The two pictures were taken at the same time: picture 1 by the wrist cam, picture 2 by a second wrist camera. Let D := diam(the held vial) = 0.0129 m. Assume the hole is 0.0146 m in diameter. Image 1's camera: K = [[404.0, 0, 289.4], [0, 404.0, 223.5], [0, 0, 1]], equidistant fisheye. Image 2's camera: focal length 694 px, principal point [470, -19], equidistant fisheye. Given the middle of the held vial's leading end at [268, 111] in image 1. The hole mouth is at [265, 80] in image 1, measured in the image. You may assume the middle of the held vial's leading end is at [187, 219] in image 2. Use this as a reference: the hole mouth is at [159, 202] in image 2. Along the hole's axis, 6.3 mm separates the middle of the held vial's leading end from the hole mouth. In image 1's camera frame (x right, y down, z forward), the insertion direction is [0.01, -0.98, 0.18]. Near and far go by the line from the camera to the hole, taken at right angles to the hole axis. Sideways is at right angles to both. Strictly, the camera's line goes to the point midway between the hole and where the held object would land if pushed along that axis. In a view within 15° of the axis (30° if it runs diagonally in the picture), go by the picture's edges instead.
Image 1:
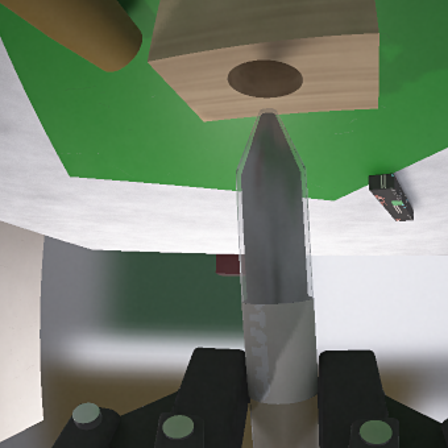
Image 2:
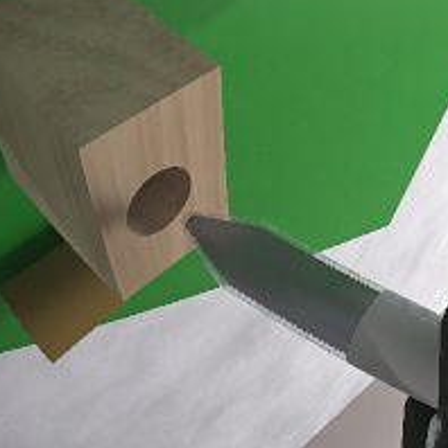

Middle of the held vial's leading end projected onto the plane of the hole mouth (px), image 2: [163, 197]
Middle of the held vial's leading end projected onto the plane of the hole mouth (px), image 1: [268, 82]
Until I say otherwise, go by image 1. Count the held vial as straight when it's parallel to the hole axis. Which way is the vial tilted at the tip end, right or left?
Left
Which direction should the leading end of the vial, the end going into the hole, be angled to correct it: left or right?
right
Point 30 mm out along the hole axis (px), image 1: [260, 235]
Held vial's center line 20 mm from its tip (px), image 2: [285, 280]
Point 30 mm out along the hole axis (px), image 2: [290, 312]
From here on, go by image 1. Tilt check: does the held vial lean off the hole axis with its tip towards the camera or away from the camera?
Towards
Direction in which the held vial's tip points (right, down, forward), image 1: [-0.06, -1.00, 0.07]
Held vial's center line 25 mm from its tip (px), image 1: [274, 244]
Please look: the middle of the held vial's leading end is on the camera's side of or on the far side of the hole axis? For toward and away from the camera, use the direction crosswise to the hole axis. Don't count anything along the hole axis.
Far side
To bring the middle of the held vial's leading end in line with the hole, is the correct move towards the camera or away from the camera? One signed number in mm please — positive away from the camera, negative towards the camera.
-0.8
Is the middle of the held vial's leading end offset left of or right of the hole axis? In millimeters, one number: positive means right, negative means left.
0.7
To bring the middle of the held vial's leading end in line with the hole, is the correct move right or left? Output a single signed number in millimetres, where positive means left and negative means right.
0.7
